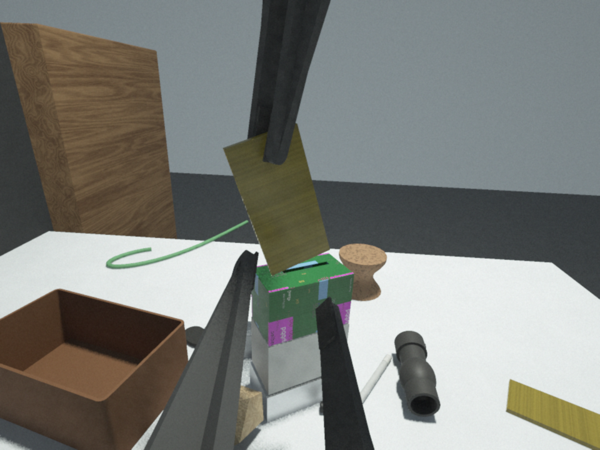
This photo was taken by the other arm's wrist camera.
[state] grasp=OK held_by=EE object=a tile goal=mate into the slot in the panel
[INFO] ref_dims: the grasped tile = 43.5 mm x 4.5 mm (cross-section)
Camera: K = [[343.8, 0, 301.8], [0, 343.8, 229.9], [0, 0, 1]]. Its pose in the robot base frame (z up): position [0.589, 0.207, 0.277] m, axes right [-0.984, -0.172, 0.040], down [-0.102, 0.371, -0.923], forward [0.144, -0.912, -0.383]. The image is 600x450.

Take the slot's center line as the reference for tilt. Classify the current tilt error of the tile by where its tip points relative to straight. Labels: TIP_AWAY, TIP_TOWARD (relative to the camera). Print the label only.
TIP_AWAY

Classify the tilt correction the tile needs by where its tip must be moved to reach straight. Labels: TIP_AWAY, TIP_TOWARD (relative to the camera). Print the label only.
TIP_TOWARD

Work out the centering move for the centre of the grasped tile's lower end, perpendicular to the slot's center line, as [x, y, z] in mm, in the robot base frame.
[3.5, -53.9, 0.0]

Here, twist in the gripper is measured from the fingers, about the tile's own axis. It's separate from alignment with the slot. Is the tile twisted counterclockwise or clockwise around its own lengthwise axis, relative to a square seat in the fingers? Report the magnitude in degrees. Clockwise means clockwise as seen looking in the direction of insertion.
clockwise, 22°

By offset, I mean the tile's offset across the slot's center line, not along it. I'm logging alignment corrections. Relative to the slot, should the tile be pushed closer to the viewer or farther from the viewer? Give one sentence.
It should be pushed farther from the viewer.

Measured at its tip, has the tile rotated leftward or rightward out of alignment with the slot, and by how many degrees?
Rightward, 16°

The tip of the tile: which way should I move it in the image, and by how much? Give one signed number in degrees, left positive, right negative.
16°

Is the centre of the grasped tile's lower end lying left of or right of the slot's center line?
left

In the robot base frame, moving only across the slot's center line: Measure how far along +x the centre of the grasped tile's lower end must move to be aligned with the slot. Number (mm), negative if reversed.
+3.5

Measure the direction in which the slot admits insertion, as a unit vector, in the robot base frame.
[0.00, 0.00, -1.00]

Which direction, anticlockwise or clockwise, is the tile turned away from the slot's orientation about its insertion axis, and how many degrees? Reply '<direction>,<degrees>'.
clockwise,6

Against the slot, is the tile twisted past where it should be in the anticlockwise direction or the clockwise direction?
clockwise

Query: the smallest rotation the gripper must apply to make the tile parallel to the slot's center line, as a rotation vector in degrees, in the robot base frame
[11, -15, 0]

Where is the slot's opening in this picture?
(306, 267)

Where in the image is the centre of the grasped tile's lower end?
(300, 261)

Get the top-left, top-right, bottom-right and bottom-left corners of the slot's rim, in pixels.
(281, 270), (326, 261), (329, 263), (283, 273)

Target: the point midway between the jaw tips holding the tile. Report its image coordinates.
(264, 160)

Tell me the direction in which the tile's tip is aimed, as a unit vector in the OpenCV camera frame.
[0.25, 0.83, 0.49]

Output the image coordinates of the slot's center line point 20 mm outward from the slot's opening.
(307, 246)

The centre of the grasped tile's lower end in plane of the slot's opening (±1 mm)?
no

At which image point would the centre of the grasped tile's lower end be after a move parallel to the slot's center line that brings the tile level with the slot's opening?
(298, 302)

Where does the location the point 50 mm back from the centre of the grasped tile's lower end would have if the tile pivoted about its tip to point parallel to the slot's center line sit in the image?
(303, 190)
